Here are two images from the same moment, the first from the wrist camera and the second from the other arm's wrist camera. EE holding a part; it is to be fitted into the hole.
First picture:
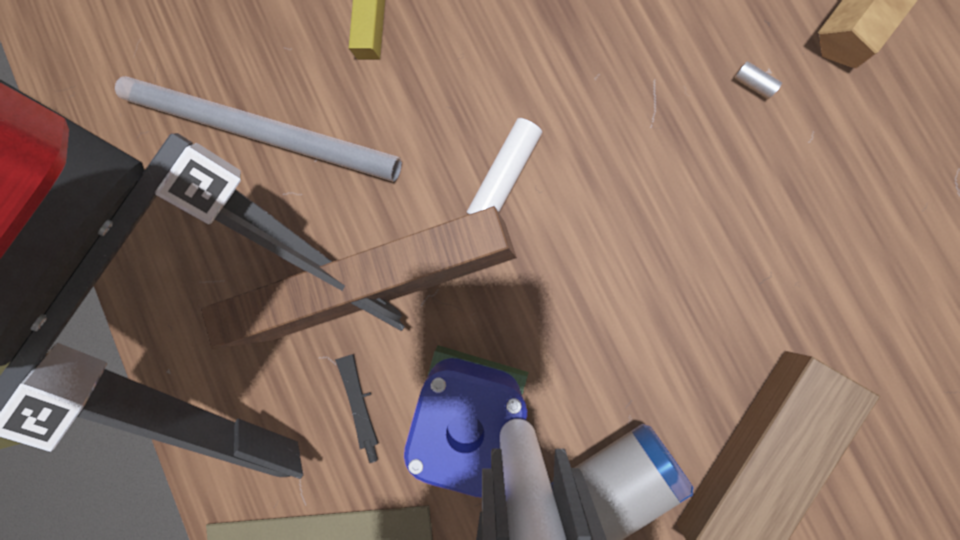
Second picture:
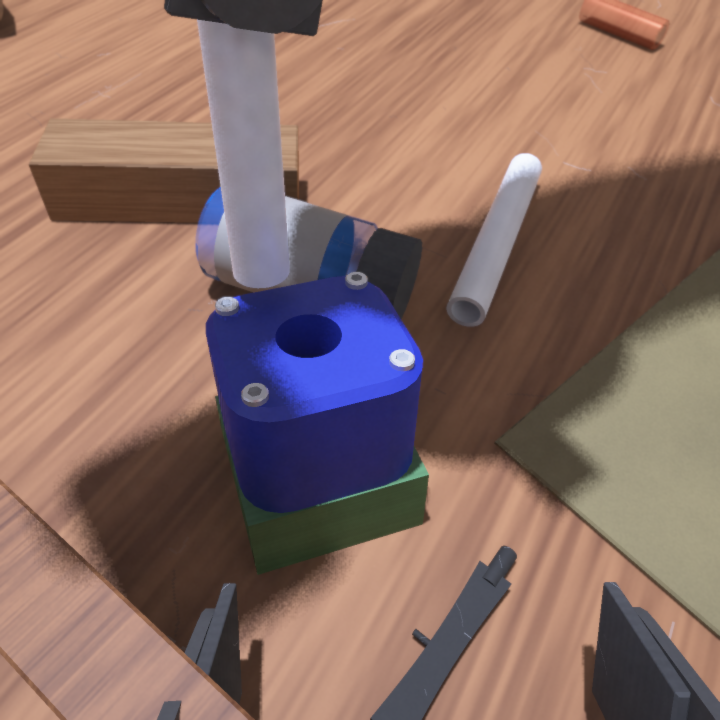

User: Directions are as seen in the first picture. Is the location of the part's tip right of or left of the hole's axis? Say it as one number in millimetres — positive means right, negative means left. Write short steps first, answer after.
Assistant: Tip at (517, 437), hole at (465, 434)
Gap along the axis ≈ 5.4 mm
Pushed straight in, it lands at (516, 432)
Its miss has a component of 51.6 px right
Scale that way ≈ 2.96 px/mm
Offset = 51.6 / 2.96 = 17.4 mm
=> 17.4

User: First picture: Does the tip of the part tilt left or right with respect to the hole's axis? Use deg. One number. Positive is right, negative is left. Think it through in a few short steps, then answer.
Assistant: Tip at (517, 437)
50 mm back along its center line: (529, 502)
If it were straight, that would be at (533, 502)
The difference has a component of 4.4 px left
At about 4.33 px/mm, that's 4.4 / 4.33 = 1.0 mm
Its back end leans asin(1.0 / 50) = 1° that way, so its tip points right
=> 1
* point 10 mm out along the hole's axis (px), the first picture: (464, 443)
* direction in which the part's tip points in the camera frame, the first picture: [0.02, 0.02, 1.00]
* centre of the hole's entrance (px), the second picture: (308, 335)
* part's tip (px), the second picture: (261, 270)
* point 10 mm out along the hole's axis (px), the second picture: (306, 295)
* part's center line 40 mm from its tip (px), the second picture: (241, 73)
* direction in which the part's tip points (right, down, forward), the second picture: [-0.02, 0.71, 0.70]
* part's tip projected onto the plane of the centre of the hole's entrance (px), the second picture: (263, 291)
